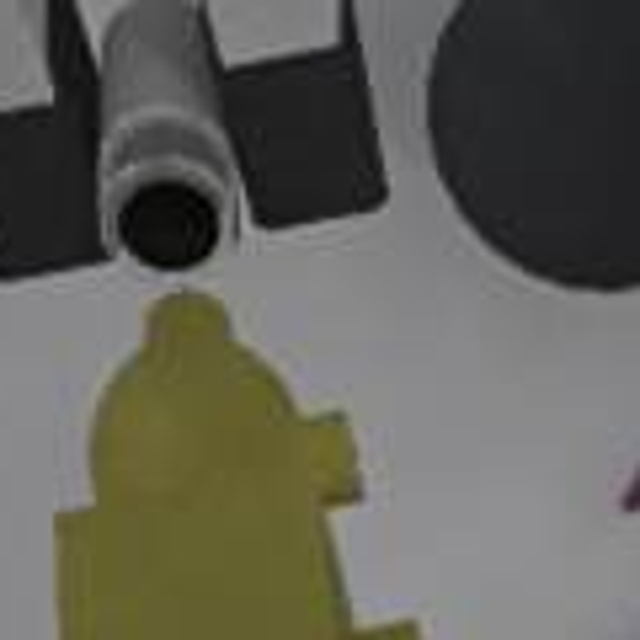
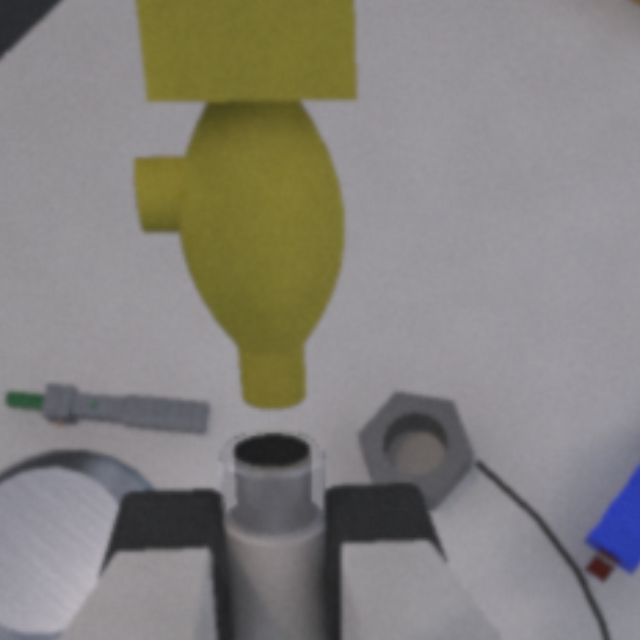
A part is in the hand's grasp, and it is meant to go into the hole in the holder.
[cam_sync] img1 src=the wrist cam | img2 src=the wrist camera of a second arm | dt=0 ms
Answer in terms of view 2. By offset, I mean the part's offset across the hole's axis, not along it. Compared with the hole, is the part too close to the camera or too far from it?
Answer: Too far

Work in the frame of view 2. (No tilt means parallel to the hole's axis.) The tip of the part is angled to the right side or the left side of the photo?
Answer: It is angled to the right side.
